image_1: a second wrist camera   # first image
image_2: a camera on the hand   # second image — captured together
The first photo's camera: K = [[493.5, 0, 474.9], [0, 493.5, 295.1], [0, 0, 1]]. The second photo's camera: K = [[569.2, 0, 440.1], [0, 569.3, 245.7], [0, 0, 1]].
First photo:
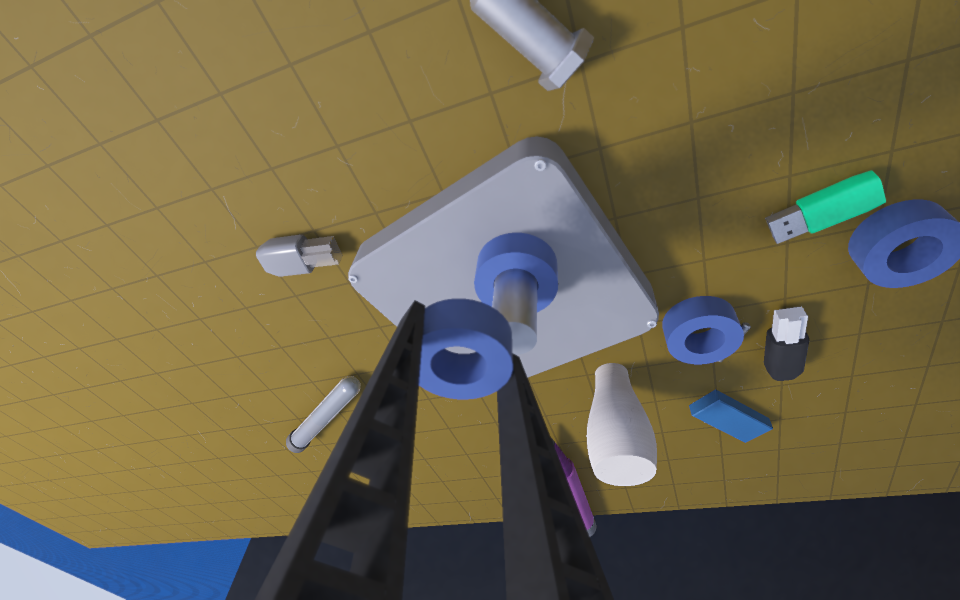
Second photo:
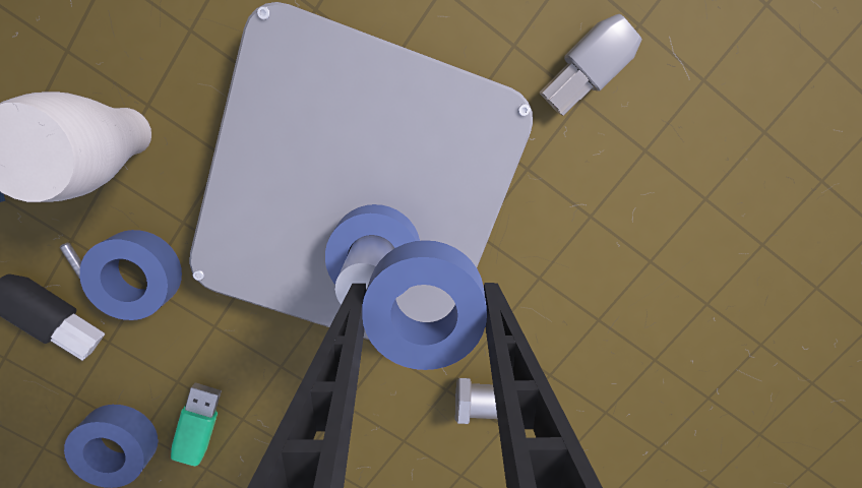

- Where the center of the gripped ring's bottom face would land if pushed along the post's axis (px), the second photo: (426, 283)

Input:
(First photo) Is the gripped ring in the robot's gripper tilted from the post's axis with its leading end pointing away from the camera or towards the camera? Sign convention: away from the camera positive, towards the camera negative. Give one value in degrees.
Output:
1

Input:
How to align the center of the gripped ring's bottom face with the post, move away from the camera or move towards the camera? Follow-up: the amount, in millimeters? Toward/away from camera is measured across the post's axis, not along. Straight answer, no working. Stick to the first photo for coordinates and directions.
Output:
8 mm away

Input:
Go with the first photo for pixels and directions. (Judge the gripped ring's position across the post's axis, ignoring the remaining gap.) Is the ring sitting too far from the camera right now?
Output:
No
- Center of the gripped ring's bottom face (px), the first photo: (461, 335)
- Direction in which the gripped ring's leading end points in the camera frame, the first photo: [0.05, -0.65, 0.75]
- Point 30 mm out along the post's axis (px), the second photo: (349, 333)
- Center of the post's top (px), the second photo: (363, 289)

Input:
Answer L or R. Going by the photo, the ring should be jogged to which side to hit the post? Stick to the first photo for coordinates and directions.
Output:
R
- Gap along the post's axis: 9 mm
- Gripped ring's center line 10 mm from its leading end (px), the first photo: (459, 357)
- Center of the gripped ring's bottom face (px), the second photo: (426, 294)
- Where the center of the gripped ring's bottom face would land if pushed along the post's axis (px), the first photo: (464, 317)
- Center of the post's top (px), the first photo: (512, 338)
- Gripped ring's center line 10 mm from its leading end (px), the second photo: (424, 309)
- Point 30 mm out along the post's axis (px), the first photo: (509, 408)

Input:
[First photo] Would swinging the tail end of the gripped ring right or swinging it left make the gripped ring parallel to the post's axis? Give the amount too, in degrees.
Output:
2° left

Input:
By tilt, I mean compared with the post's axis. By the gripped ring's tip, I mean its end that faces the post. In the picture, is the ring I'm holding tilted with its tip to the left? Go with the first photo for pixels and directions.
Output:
Yes

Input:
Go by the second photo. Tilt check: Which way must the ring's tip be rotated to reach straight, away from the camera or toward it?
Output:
The tip must be rotated 2° away from the camera.

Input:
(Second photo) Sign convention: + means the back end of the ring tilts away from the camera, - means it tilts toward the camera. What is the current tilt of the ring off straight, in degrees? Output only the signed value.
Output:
+2
